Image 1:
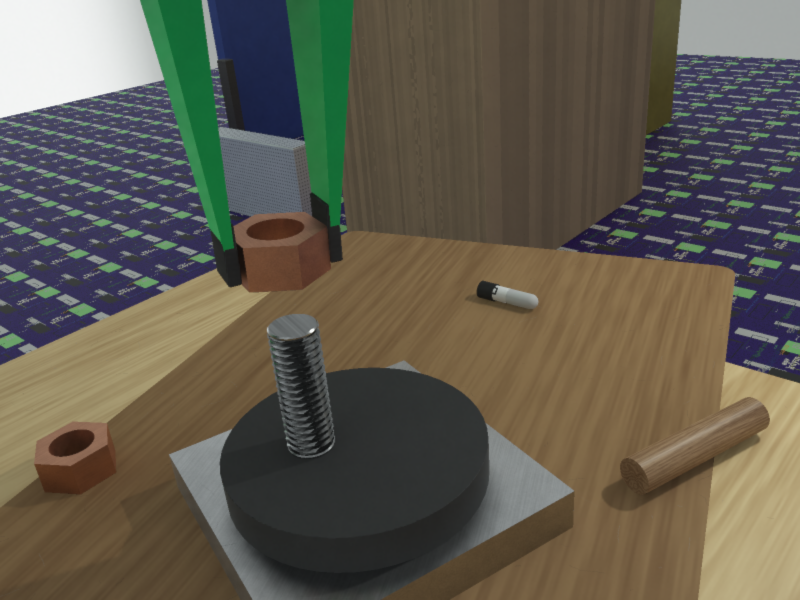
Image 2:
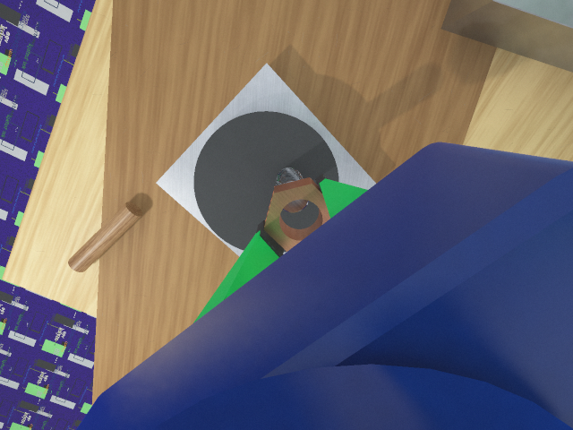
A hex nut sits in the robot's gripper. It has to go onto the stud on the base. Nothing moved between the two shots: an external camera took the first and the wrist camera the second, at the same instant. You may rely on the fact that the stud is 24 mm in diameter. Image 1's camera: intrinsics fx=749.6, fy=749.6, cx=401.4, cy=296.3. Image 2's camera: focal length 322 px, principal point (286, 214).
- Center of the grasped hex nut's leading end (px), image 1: (280, 272)
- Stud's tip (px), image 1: (292, 325)
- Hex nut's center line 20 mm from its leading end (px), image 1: (275, 229)
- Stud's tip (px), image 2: (293, 197)
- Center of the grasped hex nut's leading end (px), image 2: (299, 210)
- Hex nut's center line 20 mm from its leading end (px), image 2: (300, 220)
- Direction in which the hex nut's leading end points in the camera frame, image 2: [0.00, -0.29, 0.96]
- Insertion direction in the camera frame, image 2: [-0.04, -0.28, 0.96]
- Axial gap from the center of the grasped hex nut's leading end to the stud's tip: 25 mm
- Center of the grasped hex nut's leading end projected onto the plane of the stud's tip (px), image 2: (296, 201)
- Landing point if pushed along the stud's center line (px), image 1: (289, 322)
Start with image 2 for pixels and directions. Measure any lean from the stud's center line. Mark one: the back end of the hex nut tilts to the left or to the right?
left
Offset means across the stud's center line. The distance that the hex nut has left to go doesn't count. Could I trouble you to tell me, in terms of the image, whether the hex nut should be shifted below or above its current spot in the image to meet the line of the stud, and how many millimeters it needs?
Above, 3 mm
